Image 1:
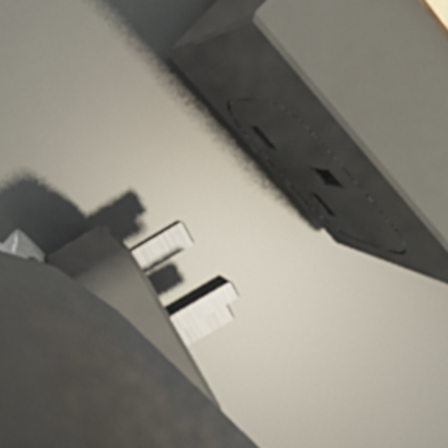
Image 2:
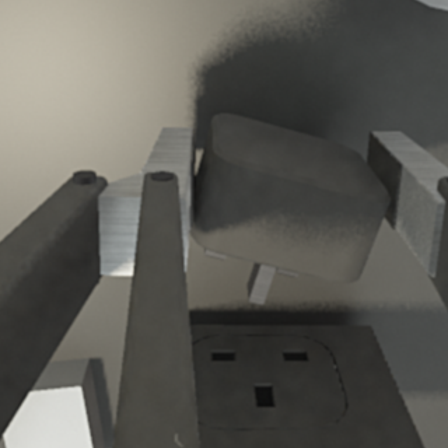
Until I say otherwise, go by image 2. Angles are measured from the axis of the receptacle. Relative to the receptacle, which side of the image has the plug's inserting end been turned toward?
Left
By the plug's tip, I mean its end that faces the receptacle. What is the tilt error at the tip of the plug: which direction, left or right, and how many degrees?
Left, 15°
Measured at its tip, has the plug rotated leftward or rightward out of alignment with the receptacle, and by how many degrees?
Leftward, 15°
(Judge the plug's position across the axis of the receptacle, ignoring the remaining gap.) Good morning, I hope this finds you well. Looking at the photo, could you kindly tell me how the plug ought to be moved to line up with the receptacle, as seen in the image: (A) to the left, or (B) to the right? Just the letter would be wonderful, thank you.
B
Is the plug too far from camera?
Yes
